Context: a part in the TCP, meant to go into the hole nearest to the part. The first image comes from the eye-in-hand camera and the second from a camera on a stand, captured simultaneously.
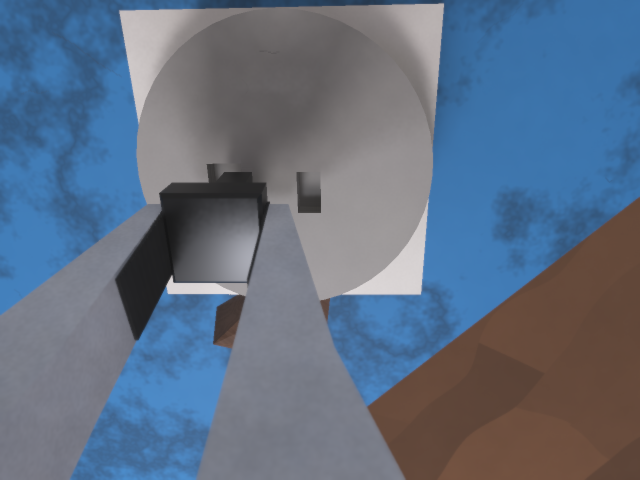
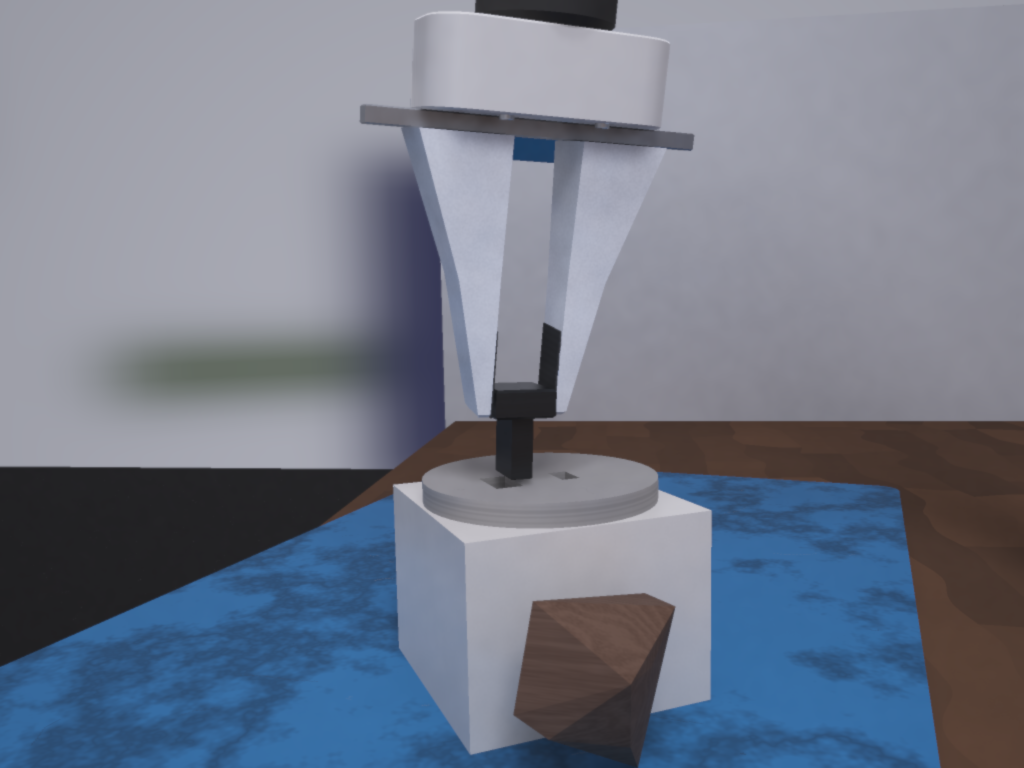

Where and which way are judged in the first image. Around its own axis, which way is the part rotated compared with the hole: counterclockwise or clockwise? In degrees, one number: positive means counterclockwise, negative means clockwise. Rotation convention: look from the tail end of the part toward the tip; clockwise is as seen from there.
-1
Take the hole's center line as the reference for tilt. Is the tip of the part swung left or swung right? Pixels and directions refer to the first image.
It's swung left.
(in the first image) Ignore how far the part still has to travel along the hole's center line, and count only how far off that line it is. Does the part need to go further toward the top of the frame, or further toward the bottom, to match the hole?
Further toward the top
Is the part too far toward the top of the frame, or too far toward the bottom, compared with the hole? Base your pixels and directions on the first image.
Too far toward the bottom
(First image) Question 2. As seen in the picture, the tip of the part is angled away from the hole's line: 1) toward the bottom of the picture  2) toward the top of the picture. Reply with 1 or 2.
2
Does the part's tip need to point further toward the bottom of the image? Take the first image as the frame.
Yes
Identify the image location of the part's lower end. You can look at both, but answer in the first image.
(240, 198)
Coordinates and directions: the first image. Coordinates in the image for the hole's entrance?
(226, 193)
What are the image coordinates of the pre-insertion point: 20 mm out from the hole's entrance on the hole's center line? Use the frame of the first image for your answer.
(208, 213)
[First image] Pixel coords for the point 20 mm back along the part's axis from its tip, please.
(226, 221)
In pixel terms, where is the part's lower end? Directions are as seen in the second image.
(513, 474)
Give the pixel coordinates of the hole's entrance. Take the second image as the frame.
(500, 482)
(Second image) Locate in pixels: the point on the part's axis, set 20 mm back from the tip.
(514, 422)
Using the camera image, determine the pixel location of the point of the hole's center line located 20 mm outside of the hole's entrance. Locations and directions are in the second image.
(499, 429)
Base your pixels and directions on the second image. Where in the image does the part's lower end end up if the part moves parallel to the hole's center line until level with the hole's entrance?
(513, 481)
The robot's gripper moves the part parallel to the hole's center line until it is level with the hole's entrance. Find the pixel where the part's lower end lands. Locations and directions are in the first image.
(242, 196)
